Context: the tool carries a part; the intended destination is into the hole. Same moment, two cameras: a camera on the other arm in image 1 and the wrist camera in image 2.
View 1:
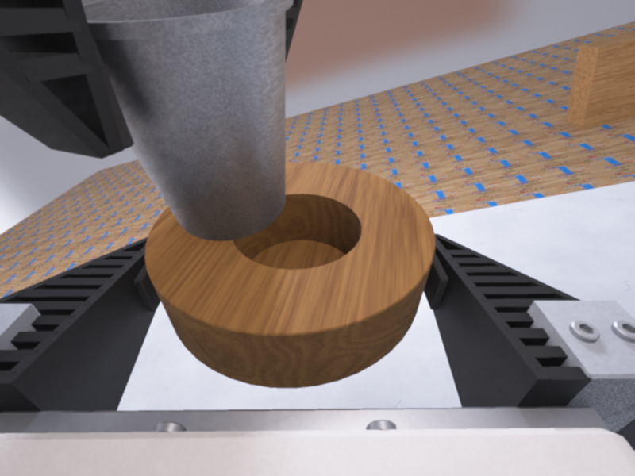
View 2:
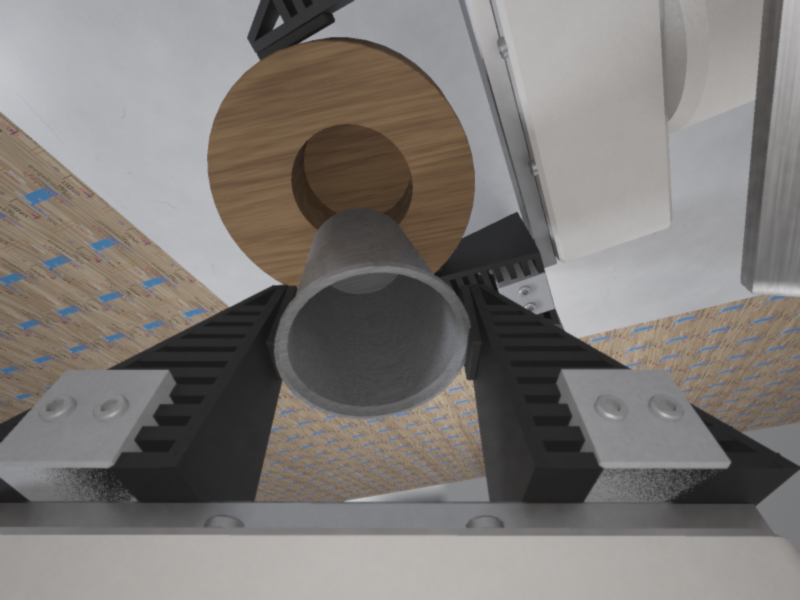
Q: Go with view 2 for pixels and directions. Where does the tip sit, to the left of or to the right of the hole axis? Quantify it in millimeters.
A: Right, 6.6 mm
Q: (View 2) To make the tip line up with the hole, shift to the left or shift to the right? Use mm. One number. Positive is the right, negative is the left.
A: -6.6
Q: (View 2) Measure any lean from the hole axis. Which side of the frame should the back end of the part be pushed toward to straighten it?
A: Left
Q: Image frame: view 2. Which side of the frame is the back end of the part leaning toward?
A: Right
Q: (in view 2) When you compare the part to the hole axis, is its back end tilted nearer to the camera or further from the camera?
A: Nearer
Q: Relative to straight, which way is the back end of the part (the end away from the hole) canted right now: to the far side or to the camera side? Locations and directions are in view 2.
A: Camera side
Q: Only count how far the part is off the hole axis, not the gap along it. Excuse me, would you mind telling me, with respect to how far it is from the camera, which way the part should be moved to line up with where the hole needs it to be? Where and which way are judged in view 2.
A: Nearer the camera
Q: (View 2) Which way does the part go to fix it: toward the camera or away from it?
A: Toward the camera, 19.9 mm.
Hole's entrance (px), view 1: (297, 225)
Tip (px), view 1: (232, 202)
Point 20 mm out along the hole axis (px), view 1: (293, 159)
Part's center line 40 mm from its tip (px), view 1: (189, 52)
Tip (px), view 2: (360, 254)
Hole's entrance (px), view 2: (352, 188)
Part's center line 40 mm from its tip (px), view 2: (372, 326)
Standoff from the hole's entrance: 3.6 mm
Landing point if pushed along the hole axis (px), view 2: (361, 249)
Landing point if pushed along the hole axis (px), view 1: (234, 212)
